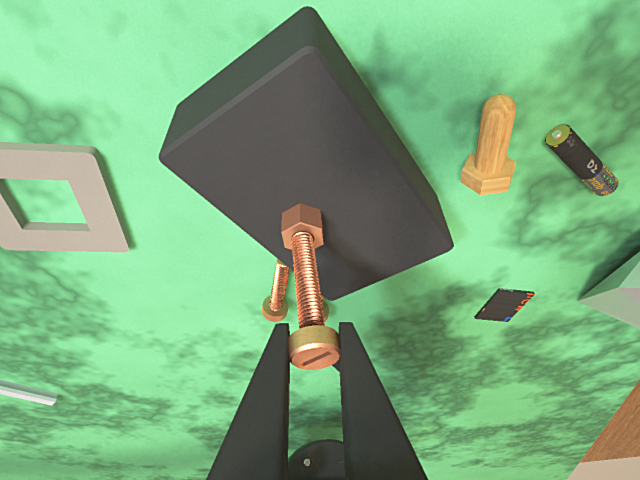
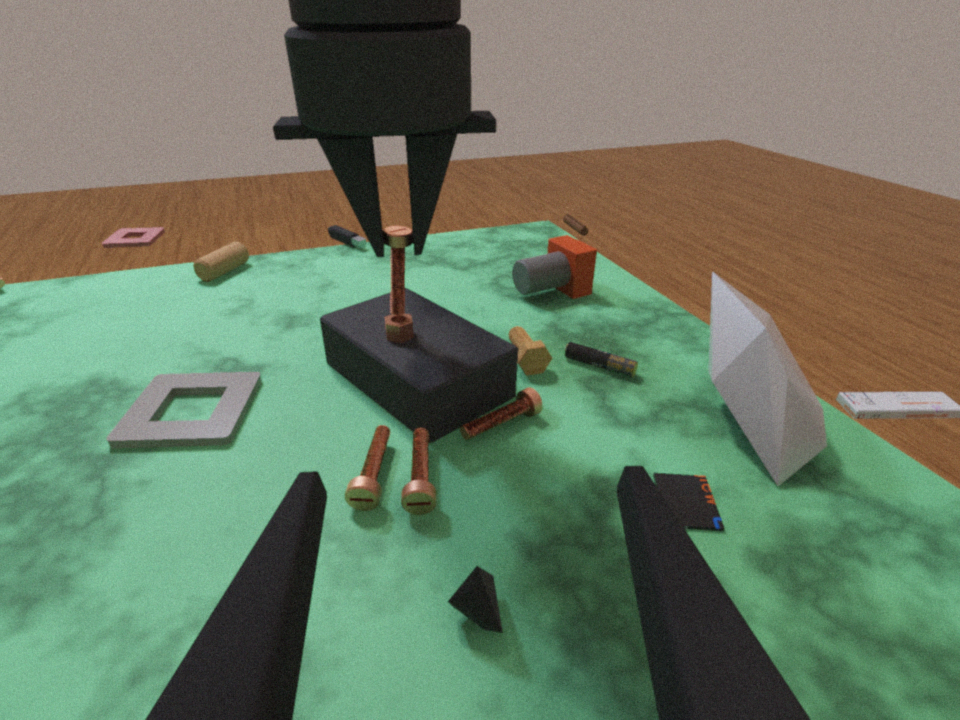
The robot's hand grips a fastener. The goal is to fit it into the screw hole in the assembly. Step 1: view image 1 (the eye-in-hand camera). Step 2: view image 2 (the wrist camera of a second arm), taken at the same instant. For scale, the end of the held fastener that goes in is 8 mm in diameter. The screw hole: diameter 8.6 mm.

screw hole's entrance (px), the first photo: (302, 239)
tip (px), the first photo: (302, 238)
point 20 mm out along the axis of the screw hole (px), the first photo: (303, 282)
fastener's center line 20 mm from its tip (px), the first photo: (307, 283)
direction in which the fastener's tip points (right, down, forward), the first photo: [-0.11, -0.73, 0.67]
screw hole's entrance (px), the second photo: (398, 318)
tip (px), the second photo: (397, 312)
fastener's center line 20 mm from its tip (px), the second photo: (397, 279)
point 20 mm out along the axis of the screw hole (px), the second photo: (395, 285)
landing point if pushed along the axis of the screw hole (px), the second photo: (398, 316)
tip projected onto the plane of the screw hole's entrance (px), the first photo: (301, 234)

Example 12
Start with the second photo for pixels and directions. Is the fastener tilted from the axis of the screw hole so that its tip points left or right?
left

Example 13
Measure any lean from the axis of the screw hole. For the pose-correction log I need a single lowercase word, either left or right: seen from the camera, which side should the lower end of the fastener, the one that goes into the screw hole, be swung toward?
right

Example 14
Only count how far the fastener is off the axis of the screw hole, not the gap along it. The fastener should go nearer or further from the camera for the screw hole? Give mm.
Nearer, 3 mm.

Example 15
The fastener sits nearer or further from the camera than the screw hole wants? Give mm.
Further, 3 mm.
